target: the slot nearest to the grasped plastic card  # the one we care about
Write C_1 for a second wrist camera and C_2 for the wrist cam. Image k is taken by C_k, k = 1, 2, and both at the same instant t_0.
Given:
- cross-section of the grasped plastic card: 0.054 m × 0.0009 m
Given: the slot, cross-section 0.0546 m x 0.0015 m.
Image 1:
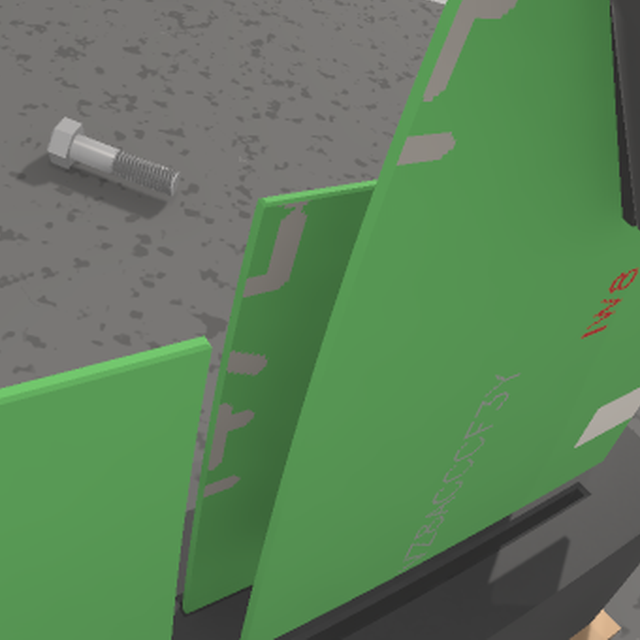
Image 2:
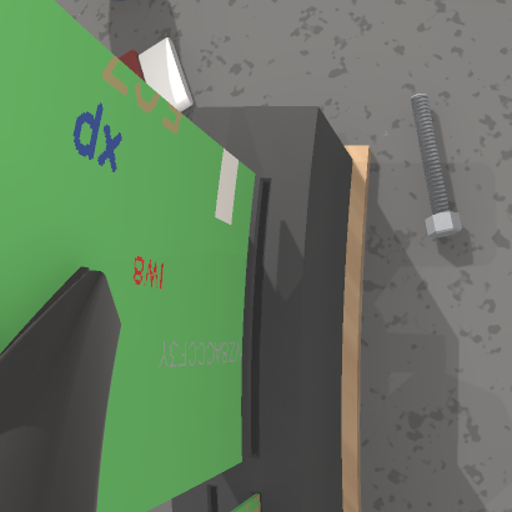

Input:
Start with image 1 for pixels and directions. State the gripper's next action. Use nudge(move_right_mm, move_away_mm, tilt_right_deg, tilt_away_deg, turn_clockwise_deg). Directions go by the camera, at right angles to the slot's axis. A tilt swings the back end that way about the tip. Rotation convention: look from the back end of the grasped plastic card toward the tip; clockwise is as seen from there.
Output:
nudge(0.2, 0.0, 0, 0, 0)
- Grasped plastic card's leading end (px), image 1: (448, 544)
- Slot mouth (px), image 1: (433, 576)
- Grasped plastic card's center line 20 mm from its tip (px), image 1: (511, 429)
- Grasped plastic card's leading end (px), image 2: (241, 316)
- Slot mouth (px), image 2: (255, 317)
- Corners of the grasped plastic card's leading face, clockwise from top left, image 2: (250, 180), (254, 181), (242, 454), (237, 453)
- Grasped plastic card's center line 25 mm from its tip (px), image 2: (179, 310)
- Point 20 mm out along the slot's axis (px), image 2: (213, 313)
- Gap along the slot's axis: 6.8 mm
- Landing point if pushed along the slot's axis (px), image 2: (254, 318)
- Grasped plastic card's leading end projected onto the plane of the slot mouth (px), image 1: (431, 575)
